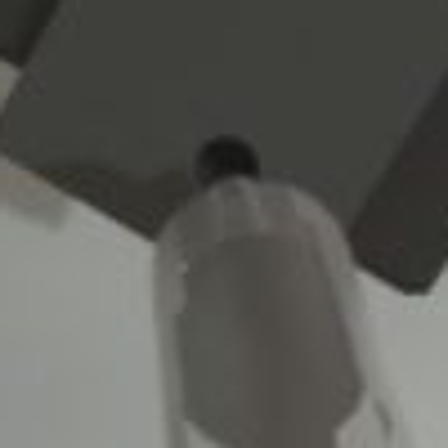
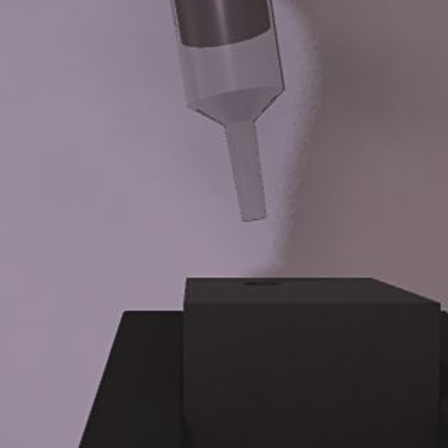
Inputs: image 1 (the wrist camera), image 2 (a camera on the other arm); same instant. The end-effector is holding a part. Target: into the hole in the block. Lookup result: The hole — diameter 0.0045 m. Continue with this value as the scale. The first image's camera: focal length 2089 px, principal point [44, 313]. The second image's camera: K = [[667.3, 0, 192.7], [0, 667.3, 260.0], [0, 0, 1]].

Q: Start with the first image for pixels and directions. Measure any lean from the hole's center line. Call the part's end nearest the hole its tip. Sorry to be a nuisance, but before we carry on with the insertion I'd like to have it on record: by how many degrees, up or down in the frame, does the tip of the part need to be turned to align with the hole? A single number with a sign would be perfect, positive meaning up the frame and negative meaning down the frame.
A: -4.0°
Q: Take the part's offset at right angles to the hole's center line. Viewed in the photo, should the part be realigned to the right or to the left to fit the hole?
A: Left
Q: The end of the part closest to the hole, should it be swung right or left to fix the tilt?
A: It should be swung right.
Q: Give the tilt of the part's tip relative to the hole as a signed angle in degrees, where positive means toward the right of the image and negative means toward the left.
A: -8.4°
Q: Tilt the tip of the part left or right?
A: Right
